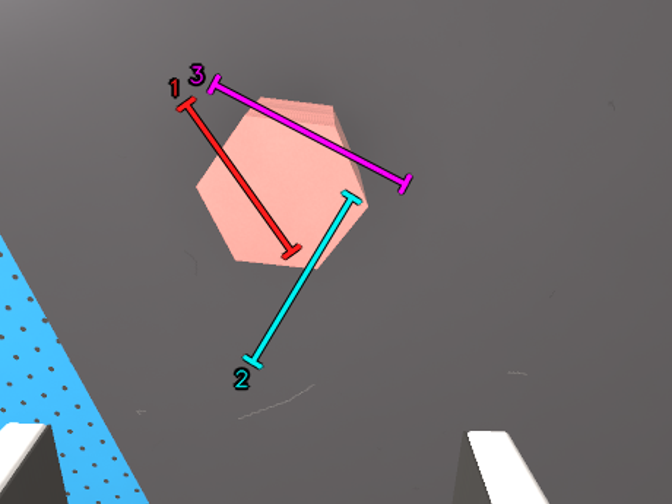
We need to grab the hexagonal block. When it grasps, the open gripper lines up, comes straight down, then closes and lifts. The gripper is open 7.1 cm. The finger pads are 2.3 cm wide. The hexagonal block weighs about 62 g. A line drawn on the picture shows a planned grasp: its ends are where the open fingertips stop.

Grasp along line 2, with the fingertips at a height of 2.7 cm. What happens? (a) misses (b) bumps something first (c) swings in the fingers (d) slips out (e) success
b
